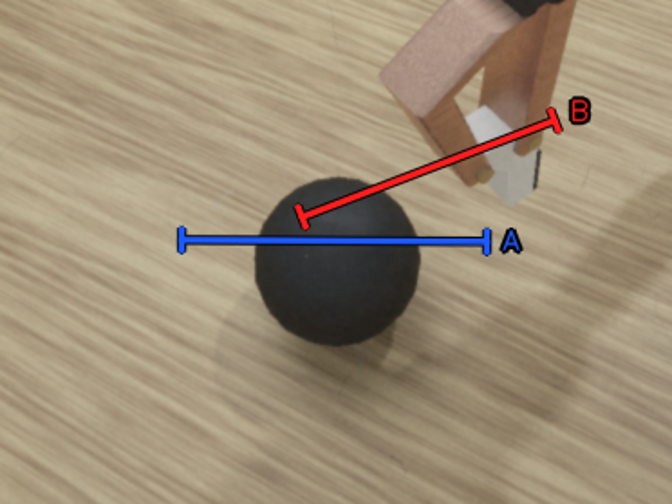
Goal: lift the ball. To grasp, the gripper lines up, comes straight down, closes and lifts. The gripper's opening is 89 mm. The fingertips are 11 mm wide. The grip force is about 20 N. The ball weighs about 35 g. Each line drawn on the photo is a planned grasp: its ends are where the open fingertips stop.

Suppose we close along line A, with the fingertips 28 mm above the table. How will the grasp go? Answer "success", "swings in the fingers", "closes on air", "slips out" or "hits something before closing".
success
